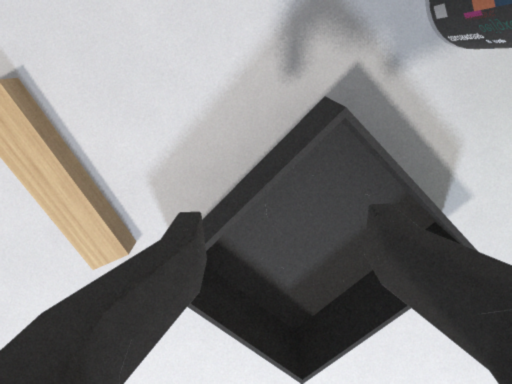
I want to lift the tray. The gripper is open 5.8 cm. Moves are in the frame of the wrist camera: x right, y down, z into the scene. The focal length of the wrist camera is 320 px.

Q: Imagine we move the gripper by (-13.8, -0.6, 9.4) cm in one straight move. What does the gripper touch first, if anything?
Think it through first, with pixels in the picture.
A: Path of the gripper's tip: (285, 234) to (59, 205)
Height above the table: 13.5 cm to 4.4 cm
Nothing is in the way.
Answer: Nothing
